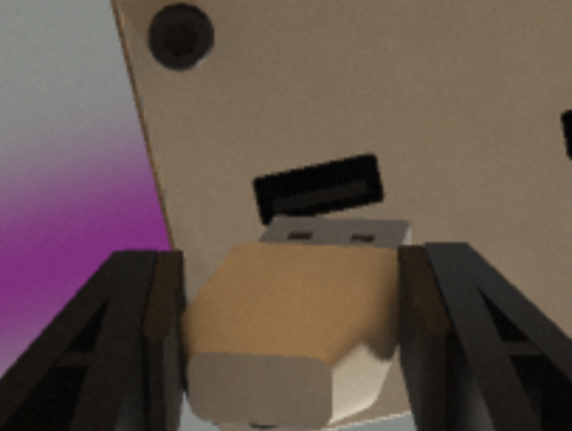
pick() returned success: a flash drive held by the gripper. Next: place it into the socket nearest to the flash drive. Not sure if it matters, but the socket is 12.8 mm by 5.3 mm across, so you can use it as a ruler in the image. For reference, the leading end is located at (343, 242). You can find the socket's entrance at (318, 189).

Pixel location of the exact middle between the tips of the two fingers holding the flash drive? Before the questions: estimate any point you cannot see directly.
(291, 303)
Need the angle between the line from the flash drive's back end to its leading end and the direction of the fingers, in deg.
13
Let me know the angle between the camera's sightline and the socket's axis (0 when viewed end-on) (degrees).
13
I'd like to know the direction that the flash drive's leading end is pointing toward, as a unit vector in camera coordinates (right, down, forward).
[0.21, -0.30, 0.93]
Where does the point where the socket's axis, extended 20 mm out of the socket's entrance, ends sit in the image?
(325, 240)
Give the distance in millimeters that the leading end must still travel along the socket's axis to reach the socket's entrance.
Unclear when looking along the axis: roughly 11 to 29 mm. A look from the side would help.
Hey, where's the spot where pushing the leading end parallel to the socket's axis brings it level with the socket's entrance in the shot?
(331, 177)
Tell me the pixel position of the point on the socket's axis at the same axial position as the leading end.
(328, 256)
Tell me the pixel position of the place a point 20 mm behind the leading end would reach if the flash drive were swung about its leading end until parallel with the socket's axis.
(355, 310)
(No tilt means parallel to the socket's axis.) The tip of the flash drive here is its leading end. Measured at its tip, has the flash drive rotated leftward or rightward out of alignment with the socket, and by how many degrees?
Rightward, 12°
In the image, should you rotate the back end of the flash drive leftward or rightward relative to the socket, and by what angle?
Rightward, 12°
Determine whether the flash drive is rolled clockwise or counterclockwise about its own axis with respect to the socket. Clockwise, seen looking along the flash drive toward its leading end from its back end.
clockwise
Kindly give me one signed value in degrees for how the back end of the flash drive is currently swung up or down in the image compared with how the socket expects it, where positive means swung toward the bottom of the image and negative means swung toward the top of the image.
+3°
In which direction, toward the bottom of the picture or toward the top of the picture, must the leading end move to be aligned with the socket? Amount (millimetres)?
1.3 mm down
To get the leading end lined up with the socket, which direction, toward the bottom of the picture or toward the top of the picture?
down
